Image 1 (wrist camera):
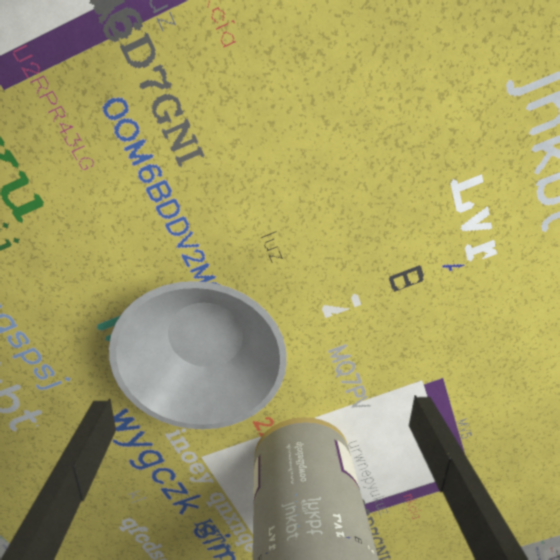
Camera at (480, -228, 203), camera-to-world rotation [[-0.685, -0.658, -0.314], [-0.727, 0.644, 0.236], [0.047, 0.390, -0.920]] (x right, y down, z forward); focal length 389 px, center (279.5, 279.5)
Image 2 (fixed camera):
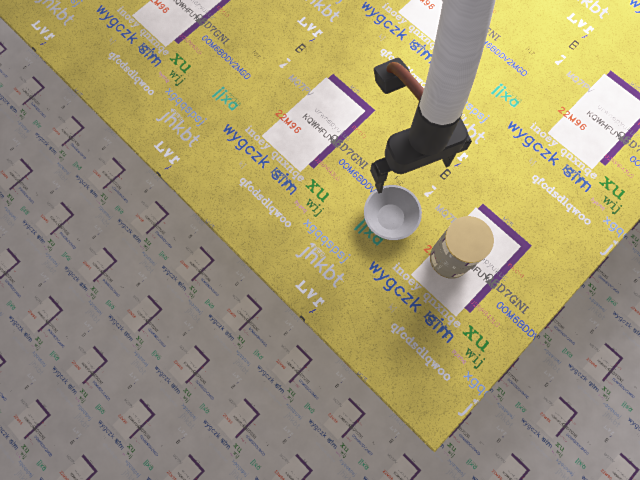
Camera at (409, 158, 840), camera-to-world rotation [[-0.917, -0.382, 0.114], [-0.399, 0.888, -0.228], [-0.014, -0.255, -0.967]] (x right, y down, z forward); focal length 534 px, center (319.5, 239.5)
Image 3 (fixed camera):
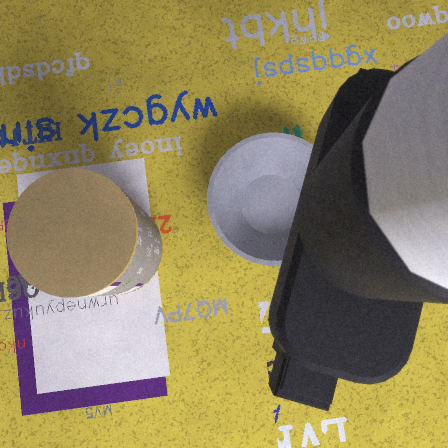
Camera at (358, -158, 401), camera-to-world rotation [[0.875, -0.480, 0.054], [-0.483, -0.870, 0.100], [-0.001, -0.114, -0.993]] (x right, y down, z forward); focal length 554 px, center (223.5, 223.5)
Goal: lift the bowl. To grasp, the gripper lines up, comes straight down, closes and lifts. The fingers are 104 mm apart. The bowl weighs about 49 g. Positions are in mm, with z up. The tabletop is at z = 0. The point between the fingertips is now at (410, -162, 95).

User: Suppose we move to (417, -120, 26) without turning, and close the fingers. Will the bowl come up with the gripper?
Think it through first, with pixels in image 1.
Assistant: Open fingertips: (98, 358) and (295, 357)
Their height above the table: 26 mm
Way in: clear.
The fingers overlap it by 4 mm from their tips.
Width at the pads: 90 mm
Once gripped, the pads press on it head-on.
Weight: about 49 g
Center of mass: (203, 344), 1 mm horizontally from the middle of where it's gripped
The pads can hold that.
Answer: Yes
